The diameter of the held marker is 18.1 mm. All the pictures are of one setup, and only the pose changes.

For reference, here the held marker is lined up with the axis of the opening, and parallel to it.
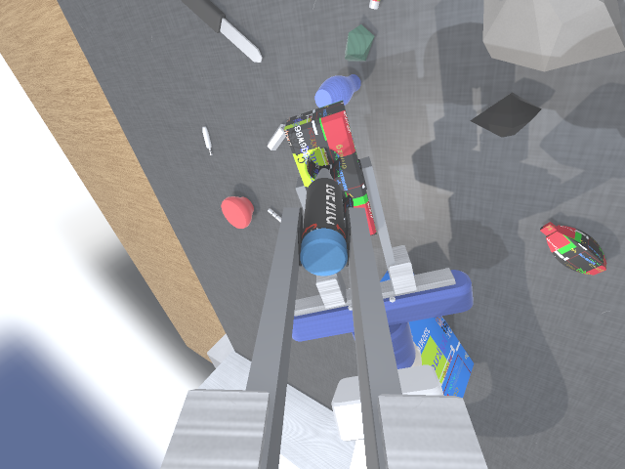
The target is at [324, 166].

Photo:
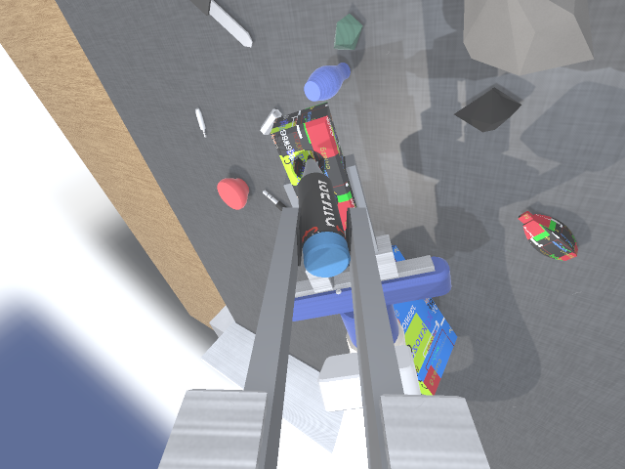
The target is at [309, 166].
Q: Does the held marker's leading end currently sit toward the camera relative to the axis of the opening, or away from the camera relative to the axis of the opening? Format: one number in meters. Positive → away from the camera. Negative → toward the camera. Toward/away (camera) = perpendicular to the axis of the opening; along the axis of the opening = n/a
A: -0.013

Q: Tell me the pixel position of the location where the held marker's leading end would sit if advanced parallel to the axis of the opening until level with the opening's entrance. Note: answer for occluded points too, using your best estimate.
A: [310, 148]

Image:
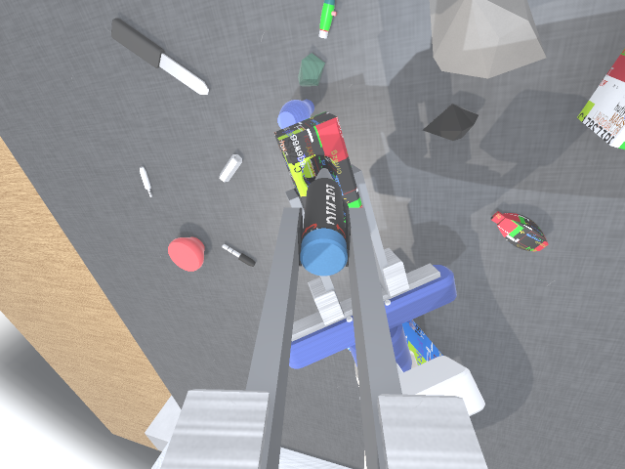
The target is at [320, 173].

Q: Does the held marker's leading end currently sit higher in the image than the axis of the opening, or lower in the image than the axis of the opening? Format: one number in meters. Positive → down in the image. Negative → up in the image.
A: -0.004

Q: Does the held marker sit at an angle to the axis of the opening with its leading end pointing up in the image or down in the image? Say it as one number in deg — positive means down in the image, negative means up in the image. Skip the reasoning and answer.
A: -7

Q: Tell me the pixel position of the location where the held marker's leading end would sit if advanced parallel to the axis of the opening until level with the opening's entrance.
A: [324, 166]

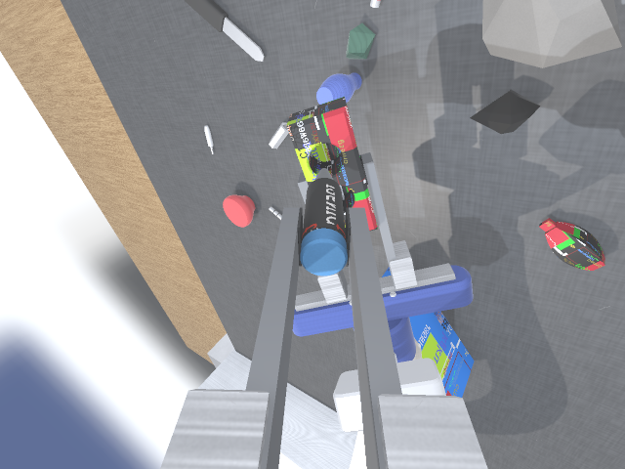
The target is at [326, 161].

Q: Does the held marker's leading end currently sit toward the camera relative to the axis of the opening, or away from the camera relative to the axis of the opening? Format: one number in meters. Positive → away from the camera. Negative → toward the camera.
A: +0.001

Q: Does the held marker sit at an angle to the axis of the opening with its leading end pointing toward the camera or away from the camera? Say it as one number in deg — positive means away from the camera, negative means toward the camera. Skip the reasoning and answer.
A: 0

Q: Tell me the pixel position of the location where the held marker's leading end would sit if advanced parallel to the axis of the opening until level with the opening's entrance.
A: [324, 163]

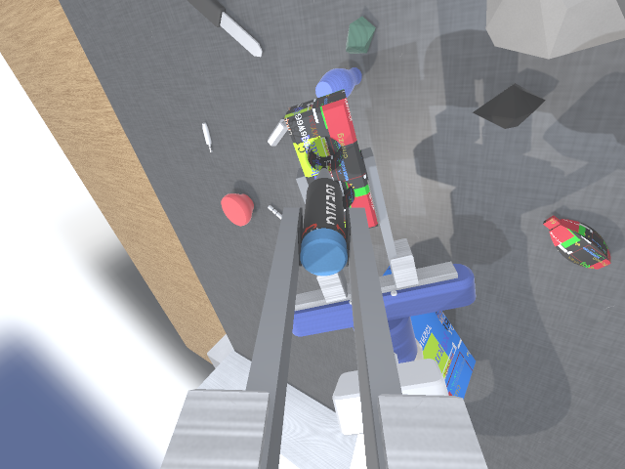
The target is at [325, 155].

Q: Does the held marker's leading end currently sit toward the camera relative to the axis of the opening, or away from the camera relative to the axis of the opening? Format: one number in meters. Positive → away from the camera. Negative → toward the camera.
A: +0.006

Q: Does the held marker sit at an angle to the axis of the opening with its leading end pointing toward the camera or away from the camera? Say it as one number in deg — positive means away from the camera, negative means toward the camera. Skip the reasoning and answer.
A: 0

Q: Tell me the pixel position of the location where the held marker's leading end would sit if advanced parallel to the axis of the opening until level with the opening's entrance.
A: [324, 165]

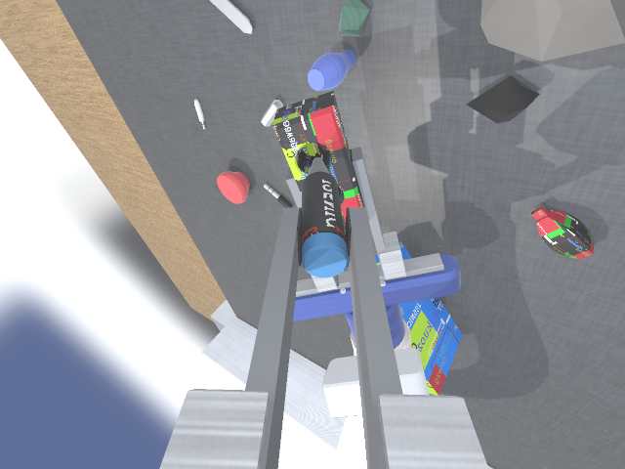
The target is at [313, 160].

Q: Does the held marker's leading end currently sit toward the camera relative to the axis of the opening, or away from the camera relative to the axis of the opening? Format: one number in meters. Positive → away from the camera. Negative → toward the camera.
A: -0.005

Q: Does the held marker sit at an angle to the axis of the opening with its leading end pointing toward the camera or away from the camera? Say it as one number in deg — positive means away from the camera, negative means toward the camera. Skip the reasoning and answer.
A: 0

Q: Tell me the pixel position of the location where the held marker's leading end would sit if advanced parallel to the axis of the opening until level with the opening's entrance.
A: [317, 153]

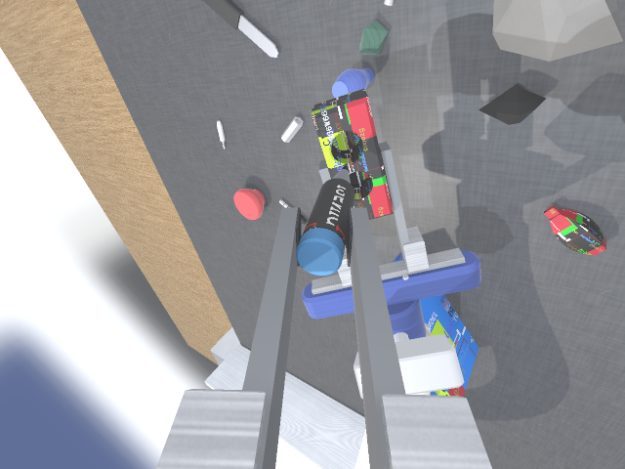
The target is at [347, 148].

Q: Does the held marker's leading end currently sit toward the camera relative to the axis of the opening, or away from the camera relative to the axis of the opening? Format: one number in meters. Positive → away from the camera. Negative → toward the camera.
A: +0.002

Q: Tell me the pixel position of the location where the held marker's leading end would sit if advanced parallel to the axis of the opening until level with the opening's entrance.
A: [343, 152]

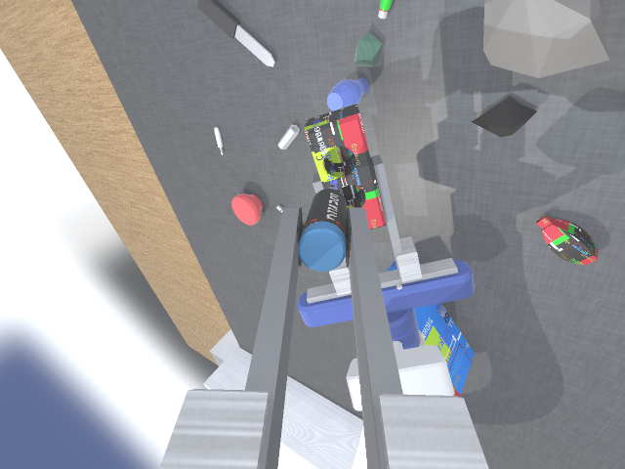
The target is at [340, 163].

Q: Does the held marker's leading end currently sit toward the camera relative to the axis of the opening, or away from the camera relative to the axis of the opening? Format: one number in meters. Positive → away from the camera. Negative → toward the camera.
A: +0.005

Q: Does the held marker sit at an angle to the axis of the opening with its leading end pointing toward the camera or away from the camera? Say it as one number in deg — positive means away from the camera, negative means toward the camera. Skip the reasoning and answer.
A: +11

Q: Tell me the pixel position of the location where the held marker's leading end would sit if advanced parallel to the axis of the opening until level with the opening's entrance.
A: [331, 171]
